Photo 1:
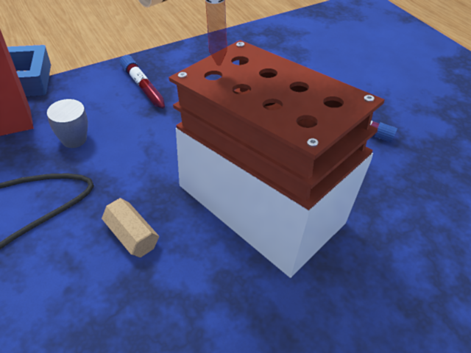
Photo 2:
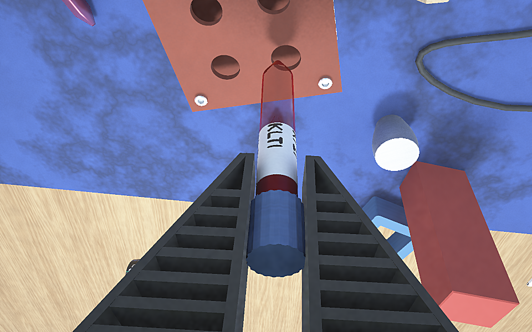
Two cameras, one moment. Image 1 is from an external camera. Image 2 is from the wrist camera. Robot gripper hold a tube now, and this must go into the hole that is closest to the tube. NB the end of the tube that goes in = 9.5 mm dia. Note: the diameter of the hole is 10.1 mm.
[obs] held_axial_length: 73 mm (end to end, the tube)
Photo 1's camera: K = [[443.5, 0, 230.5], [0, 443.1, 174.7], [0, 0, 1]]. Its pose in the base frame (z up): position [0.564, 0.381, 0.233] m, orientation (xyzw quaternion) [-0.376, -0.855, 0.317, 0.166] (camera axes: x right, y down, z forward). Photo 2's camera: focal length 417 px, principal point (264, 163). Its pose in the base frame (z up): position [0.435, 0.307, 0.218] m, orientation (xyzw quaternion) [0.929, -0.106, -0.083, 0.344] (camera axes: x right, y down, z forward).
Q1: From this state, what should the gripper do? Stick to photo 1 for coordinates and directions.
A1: Tilt the tube's rear end 4° away from the viewer, pivoting on its tip. Move the tube 3 mm to the left and 1 mm away from the viewer. Then slide it straight in.
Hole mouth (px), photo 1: (213, 75)
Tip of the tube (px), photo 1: (218, 64)
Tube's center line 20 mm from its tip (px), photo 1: (216, 30)
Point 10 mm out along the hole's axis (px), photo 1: (212, 58)
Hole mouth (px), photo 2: (285, 58)
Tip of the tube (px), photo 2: (277, 63)
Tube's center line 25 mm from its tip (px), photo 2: (277, 110)
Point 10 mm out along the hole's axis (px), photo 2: (285, 76)
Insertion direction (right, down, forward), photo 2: [0.06, -0.74, 0.67]
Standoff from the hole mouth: 7 mm
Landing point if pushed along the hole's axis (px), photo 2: (278, 51)
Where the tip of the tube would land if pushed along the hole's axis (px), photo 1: (219, 75)
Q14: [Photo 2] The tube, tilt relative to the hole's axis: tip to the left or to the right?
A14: Left
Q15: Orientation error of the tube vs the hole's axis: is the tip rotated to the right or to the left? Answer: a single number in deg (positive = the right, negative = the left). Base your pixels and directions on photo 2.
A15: -2
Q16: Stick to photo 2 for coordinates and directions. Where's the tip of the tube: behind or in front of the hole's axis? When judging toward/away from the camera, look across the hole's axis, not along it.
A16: In front
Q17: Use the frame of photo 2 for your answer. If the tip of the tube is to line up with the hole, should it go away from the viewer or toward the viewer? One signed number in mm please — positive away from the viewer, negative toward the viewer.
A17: 2
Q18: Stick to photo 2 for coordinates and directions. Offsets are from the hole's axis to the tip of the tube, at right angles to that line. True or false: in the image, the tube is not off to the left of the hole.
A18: False
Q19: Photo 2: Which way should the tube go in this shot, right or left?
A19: It should go right.
